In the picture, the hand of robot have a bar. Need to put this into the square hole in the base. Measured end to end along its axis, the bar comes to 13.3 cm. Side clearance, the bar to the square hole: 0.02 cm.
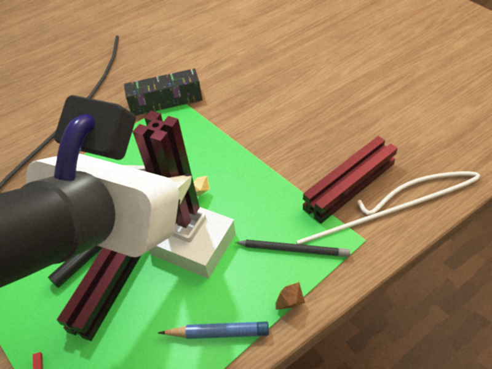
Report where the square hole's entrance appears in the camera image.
[183, 219]
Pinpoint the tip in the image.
[181, 213]
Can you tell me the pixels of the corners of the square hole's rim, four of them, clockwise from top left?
[178, 205], [201, 213], [187, 234], [164, 225]
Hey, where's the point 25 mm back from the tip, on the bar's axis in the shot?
[177, 199]
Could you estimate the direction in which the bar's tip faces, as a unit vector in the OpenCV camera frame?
[0.07, 0.64, 0.76]
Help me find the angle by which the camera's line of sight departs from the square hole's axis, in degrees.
37.6
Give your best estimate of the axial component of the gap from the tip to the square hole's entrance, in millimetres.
8.4
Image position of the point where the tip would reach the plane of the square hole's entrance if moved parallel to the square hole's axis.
[182, 218]
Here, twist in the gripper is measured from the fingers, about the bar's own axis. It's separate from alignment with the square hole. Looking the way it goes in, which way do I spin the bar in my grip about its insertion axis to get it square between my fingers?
Counterclockwise
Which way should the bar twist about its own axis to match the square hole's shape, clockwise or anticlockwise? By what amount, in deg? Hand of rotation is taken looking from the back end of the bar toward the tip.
0.0°
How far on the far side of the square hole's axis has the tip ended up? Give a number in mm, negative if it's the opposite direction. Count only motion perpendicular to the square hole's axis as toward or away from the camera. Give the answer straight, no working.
+2.3
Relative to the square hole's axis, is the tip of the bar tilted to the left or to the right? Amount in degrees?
0.1° right
